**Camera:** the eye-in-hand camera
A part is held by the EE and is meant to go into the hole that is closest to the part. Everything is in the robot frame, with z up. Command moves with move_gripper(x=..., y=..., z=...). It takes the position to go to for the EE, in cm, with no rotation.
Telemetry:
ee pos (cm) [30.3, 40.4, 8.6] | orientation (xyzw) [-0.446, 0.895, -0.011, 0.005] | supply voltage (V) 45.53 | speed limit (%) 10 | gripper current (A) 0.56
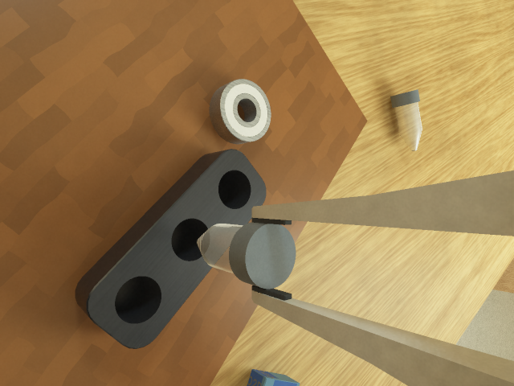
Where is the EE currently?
[30.3, 40.4, 8.6]
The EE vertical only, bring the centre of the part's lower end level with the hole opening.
move_gripper(x=30.3, y=40.4, z=7.4)
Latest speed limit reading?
10%
